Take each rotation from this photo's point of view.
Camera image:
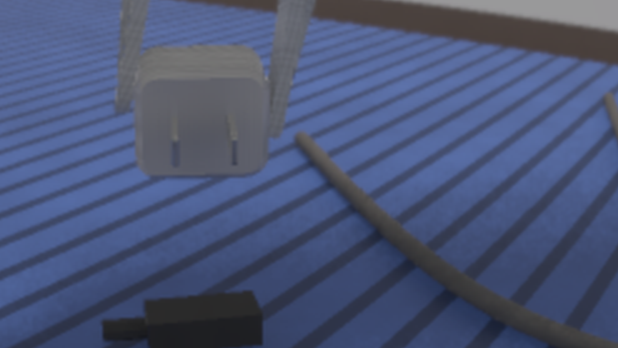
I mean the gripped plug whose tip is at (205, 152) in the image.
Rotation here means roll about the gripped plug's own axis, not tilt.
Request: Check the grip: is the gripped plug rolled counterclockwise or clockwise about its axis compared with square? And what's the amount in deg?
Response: counterclockwise, 12 degrees
